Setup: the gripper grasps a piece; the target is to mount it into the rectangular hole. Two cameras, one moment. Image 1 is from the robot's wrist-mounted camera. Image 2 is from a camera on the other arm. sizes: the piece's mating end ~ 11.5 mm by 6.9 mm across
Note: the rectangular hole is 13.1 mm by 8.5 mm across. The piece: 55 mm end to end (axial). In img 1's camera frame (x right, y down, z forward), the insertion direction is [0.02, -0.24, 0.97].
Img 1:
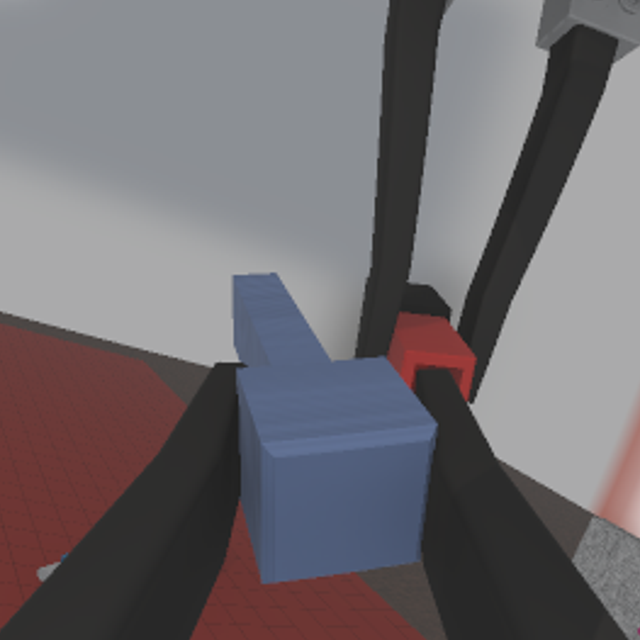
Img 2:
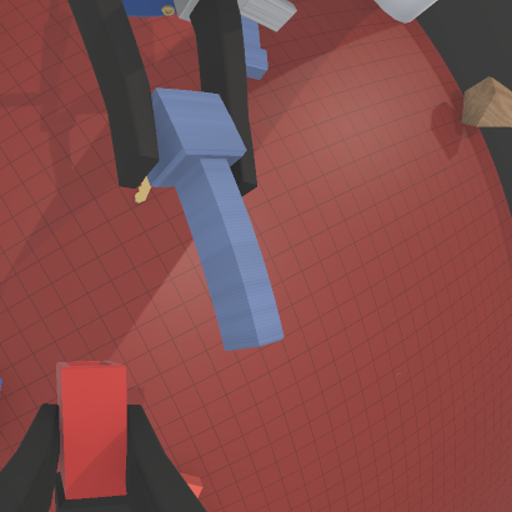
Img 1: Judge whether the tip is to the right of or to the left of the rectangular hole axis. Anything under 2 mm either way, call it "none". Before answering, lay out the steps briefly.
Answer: Tip at (254, 308), rectangular hole at (432, 402)
Gap along the axis ≈ 3.3 mm
Pushed straight in, it lands at (255, 302)
Its miss has a component of 149.2 px to the left
Scale that way ≈ 6.04 px/mm
Offset = 149.2 / 6.04 = 24.7 mm
=> Left

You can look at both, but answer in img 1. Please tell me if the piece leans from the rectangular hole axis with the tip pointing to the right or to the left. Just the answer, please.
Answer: Left

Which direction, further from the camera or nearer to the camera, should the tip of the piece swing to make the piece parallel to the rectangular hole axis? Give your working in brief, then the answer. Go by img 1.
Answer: Tip at (254, 308)
50 mm back along its center line: (336, 484)
If it were straight, that would be at (230, 441)
The difference has a component of 72.1 px further from the camera
At about 9.45 px/mm, that's 72.1 / 9.45 = 7.6 mm
Its rear end leans asin(7.6 / 50) = 9° that way, so its tip points nearer to the camera
=> Further

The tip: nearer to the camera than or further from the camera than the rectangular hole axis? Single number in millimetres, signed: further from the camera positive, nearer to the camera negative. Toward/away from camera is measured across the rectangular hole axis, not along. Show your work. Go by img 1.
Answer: Img 1: tip at (254, 308), rectangular hole at (432, 402)
Img 2: tip at (253, 345), rectangular hole at (87, 363)
Let g be the gap along the axis, d the offset away from img 1's camera, and s the offset to the right in img 1
s ≈ -24.7 mm
In img 1 it looks -25.6 mm out along the axis: 0.41 g + 0.89 d + 0.22 s = -25.6
In img 2 it looks 2.7 mm out along the axis: 1.0 g + 0.06 d - 0.03 s = 2.7
Solving: g = 3.4 mm, d = -24.2 mm
=> -24.2

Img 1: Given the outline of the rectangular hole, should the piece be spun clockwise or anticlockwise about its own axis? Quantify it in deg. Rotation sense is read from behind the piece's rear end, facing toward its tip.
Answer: Clockwise, 7°

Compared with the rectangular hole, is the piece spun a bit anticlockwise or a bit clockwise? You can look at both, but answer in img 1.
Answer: anticlockwise

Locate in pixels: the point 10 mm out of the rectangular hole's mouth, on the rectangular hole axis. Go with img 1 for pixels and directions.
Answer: (444, 425)

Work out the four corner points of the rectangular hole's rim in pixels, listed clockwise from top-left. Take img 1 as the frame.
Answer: (415, 363), (463, 368), (448, 439), (401, 434)

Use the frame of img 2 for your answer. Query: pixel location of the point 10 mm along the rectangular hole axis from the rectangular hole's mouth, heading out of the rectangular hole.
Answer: (86, 316)

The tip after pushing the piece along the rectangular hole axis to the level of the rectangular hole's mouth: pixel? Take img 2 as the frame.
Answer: (254, 362)

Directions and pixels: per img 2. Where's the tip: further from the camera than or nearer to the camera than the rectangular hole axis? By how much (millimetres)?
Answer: Nearer, 1.7 mm

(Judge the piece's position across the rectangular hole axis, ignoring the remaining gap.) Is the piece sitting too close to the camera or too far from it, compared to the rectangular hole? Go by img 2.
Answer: Too close

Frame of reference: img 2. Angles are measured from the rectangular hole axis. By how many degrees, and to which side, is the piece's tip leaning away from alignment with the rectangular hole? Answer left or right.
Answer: 13 degrees, right

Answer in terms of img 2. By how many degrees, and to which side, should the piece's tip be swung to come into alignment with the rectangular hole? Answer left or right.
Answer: 13 degrees, left
